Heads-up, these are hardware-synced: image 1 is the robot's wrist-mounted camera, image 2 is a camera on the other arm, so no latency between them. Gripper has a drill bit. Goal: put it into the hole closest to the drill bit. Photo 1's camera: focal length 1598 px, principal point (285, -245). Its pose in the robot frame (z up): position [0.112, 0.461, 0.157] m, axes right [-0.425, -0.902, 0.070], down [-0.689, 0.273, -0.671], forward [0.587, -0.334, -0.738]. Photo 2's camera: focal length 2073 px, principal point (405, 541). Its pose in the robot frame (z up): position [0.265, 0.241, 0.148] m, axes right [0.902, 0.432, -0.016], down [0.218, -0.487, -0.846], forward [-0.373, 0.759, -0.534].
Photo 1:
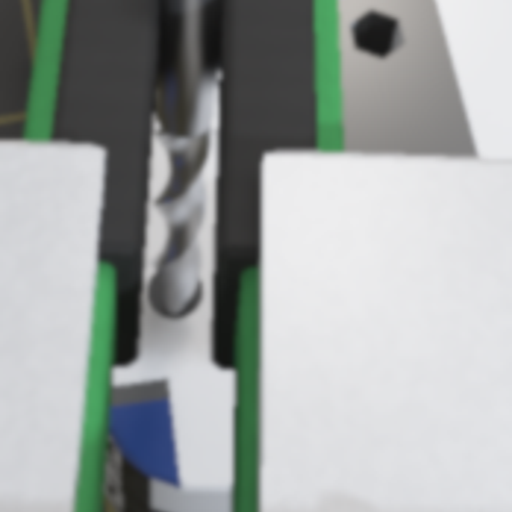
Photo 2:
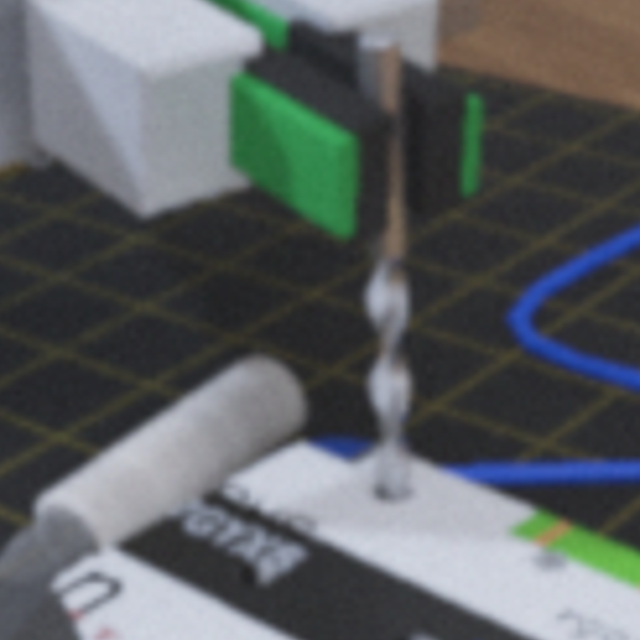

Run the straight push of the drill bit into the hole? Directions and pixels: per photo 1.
Yes. It's lined up and straight, so slide it straight in.
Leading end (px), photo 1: (174, 290)
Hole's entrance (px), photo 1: (175, 291)
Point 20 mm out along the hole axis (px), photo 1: (179, 186)
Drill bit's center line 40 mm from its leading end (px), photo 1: (188, 52)
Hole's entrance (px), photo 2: (392, 491)
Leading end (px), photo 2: (392, 490)
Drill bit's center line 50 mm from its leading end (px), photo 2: (381, 96)
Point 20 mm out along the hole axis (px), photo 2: (388, 344)
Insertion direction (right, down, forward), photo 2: [0.02, 0.85, 0.53]
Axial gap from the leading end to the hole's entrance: 0 mm
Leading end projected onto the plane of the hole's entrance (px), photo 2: (392, 491)
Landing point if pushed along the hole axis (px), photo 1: (174, 290)
